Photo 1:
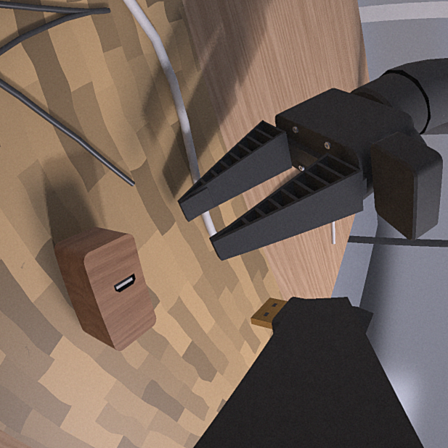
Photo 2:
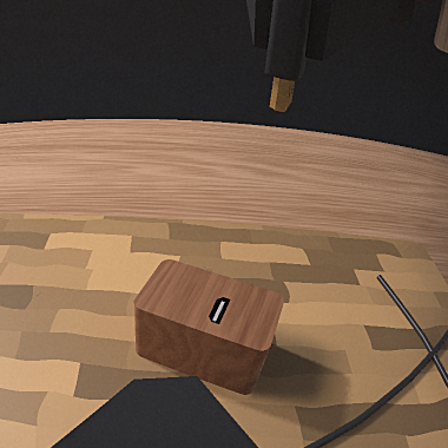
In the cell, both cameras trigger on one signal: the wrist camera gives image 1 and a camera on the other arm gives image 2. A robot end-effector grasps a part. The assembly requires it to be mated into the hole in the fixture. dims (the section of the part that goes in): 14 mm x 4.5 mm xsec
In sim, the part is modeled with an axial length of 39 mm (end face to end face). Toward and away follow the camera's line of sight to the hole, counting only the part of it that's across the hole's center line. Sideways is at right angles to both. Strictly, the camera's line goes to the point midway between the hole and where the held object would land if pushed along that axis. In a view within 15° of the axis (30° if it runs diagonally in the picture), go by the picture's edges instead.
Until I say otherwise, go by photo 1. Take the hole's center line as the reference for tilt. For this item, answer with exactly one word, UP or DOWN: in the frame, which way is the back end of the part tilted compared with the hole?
DOWN
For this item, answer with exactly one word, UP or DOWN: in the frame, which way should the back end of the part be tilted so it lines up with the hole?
UP
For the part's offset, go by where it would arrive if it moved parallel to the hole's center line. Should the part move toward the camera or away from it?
away
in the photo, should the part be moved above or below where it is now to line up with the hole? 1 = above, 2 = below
2
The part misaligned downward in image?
No
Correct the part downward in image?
Yes
